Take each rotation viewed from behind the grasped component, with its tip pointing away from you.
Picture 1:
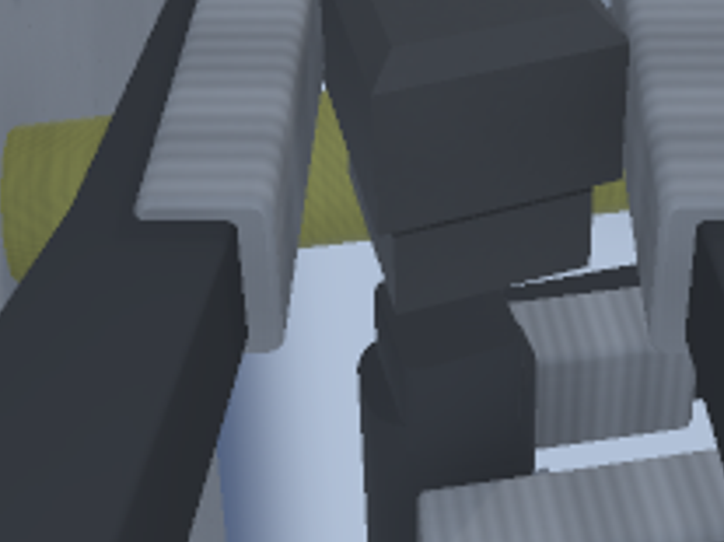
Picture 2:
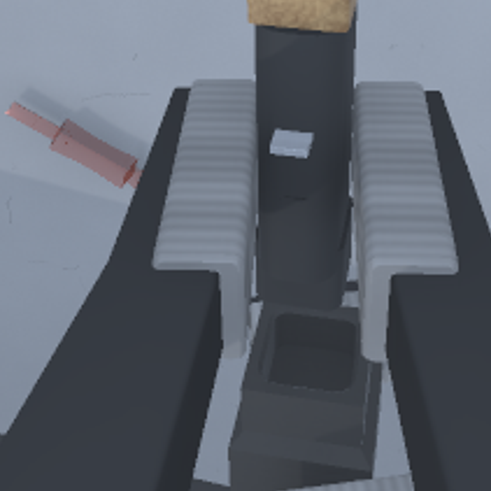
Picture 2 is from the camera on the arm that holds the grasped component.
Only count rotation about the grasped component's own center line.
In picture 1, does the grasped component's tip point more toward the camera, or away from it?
toward
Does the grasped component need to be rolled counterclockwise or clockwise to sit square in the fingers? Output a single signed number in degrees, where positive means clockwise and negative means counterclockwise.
-10
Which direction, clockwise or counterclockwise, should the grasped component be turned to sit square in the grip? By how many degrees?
counterclockwise, 10°
